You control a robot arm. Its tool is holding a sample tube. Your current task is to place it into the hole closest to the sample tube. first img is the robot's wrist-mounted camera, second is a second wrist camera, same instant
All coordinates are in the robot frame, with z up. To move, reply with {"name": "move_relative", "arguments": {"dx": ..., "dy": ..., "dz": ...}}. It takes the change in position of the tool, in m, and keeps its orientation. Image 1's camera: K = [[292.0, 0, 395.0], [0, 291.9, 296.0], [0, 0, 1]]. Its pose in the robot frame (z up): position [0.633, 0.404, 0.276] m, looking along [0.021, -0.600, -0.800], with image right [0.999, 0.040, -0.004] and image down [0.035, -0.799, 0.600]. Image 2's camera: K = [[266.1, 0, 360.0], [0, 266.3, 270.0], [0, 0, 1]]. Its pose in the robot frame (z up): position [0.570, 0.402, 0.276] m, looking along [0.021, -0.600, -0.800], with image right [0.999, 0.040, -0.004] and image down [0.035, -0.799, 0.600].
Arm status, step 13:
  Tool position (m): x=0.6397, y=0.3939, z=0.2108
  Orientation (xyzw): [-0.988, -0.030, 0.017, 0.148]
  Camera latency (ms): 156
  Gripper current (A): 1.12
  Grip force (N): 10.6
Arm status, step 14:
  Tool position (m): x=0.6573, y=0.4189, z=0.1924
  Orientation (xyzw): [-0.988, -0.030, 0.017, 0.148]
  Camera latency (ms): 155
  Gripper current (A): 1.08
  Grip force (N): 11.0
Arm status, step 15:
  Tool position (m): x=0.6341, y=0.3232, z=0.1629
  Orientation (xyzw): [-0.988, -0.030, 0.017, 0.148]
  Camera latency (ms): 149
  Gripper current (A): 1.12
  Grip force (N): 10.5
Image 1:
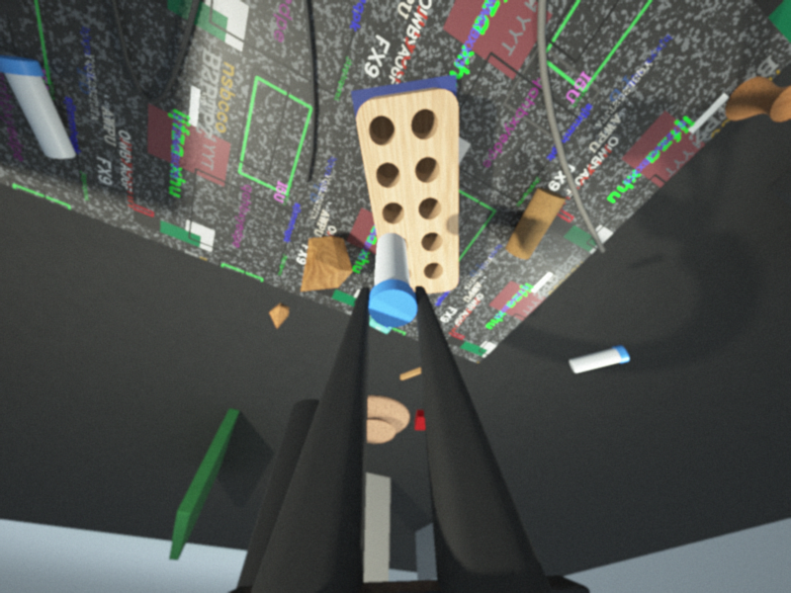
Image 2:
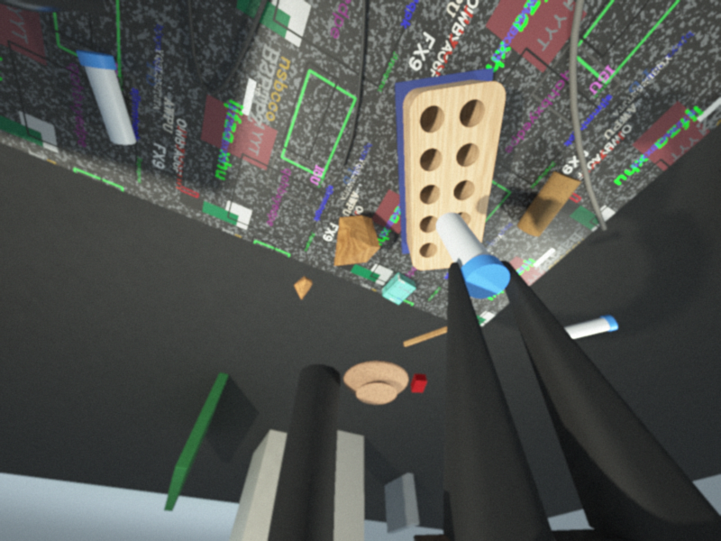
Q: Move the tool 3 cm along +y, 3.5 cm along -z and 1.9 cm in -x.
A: {"name": "move_relative", "arguments": {"dx": -0.0190, "dy": 0.0300, "dz": -0.0350}}
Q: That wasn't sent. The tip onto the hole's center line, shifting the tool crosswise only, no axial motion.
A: {"name": "move_relative", "arguments": {"dx": 0.0005, "dy": -0.0035, "dz": 0.0000}}
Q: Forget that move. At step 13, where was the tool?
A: x=0.6397, y=0.3939, z=0.2108
